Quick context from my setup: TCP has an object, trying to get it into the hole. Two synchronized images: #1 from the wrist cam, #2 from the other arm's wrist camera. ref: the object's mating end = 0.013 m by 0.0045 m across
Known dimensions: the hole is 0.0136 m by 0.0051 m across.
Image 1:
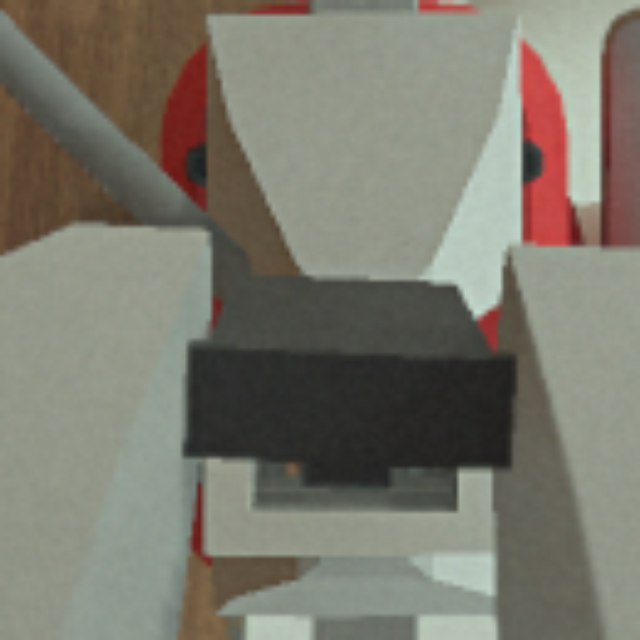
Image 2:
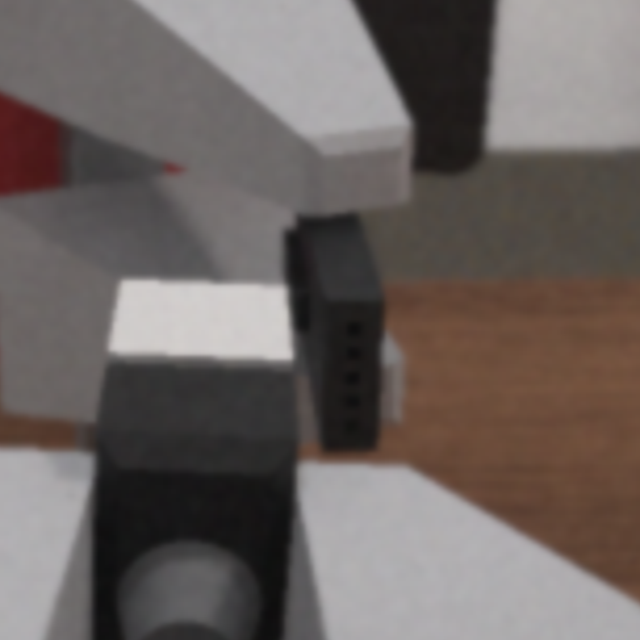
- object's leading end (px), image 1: (343, 315)
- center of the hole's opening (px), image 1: (353, 474)
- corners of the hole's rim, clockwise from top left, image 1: (248, 436), (458, 435), (457, 511), (249, 511)
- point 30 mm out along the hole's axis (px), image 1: (348, 604)
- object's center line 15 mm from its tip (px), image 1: (346, 358)
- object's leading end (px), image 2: (353, 378)
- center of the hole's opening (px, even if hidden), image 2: (198, 414)
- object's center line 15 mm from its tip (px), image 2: (334, 300)
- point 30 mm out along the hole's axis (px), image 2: (204, 265)
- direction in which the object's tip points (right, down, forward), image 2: [-0.07, 0.42, -0.91]
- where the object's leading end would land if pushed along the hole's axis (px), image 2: (361, 427)
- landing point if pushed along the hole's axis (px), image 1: (345, 299)
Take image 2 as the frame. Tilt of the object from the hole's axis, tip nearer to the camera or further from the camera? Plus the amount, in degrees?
1° further
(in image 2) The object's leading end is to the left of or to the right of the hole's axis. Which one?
right
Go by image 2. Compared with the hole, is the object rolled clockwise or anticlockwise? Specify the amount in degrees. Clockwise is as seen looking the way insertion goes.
3° clockwise
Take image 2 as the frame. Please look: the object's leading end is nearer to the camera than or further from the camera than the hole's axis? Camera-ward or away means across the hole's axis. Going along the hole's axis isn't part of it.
further
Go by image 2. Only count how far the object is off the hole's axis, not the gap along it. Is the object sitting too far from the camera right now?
Yes
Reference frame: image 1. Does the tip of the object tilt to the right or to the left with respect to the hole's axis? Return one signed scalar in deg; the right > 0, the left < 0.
-1
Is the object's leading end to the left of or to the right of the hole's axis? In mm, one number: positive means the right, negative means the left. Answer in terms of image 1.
-0.6
